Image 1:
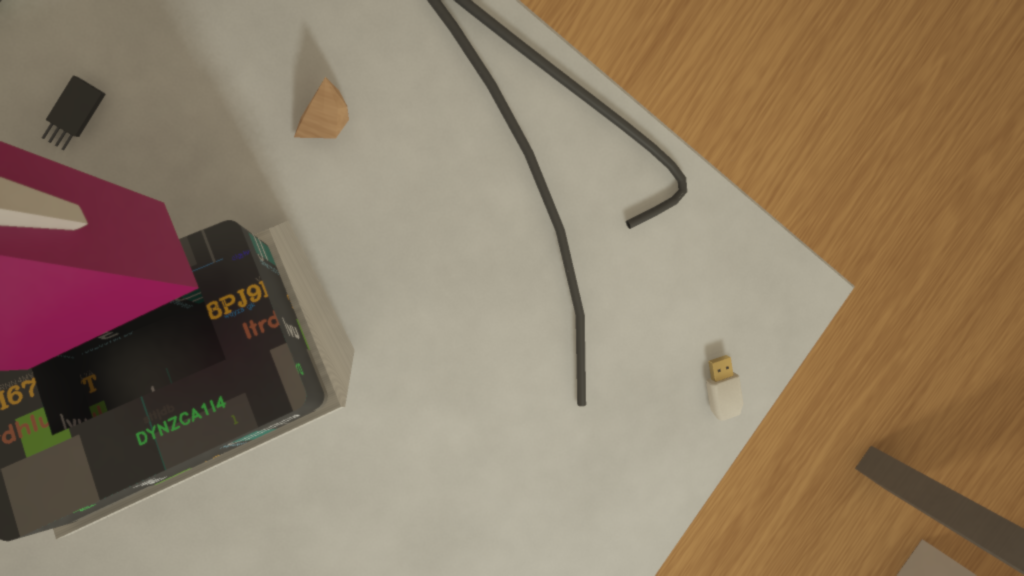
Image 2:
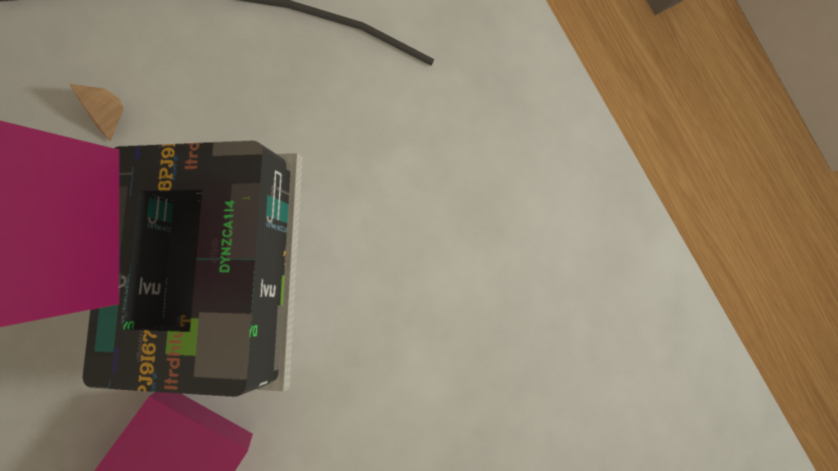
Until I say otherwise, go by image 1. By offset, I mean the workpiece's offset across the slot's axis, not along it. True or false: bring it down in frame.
True
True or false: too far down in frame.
False
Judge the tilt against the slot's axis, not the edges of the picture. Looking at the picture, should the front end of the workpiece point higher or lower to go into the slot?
lower
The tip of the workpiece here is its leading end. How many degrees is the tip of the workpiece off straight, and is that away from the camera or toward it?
4°, toward the camera
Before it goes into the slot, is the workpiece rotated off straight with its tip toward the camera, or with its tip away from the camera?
It's rotated with its tip toward the camera.
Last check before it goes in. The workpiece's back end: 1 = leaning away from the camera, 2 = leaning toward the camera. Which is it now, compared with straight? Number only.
1
